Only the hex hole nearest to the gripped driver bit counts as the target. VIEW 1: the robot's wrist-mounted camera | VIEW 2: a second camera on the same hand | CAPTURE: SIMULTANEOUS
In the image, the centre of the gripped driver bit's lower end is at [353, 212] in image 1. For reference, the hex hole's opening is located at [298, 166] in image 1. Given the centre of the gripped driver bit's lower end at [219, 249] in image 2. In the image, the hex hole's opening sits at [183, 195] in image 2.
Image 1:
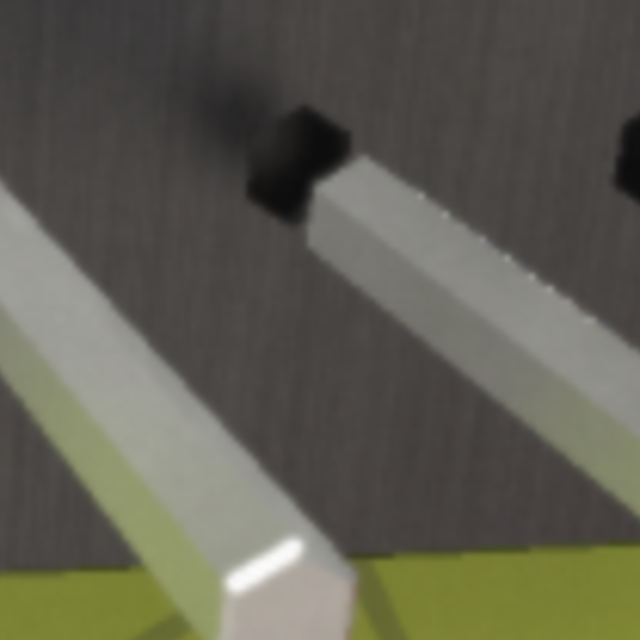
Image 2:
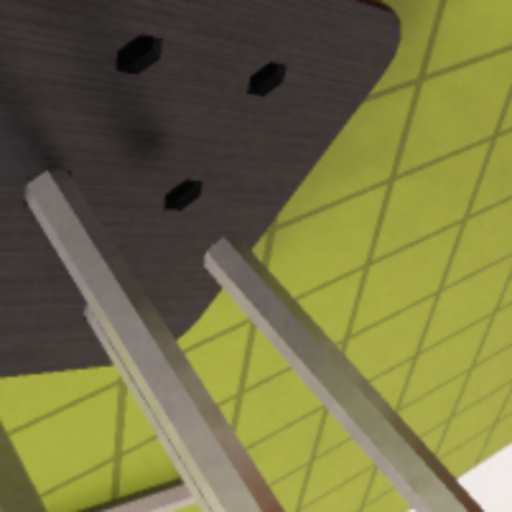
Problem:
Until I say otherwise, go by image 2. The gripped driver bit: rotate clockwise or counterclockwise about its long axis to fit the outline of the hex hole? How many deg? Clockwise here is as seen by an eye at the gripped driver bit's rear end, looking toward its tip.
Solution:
Counterclockwise, 1°

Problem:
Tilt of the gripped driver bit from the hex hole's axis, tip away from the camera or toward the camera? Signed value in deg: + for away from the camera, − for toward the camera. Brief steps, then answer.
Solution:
If it were straight, the gripped driver bit would be seen about 60° from end-on
It's seen about 59° from end-on
Its rear end leans 60 - 59 = 1° toward the camera, so its tip points away from the camera
=> 1

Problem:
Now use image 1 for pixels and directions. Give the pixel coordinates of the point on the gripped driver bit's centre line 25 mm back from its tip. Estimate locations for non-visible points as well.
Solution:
[616, 413]

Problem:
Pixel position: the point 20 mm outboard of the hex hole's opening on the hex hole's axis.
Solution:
[449, 286]

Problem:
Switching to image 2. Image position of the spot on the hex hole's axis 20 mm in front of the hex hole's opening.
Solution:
[279, 331]

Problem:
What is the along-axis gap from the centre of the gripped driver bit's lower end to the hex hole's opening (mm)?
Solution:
8.2 mm

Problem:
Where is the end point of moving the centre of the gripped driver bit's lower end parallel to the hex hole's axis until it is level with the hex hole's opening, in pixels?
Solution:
[182, 196]

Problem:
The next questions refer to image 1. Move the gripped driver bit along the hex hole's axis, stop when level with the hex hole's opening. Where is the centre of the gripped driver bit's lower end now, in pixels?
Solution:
[295, 166]

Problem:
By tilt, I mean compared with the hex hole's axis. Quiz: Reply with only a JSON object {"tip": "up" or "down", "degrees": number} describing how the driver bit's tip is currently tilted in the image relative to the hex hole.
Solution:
{"tip": "up", "degrees": 3}

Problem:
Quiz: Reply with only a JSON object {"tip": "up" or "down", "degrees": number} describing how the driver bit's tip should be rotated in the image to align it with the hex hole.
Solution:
{"tip": "down", "degrees": 3}

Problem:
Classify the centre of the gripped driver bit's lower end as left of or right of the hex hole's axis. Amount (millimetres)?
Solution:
Left, 0.1 mm
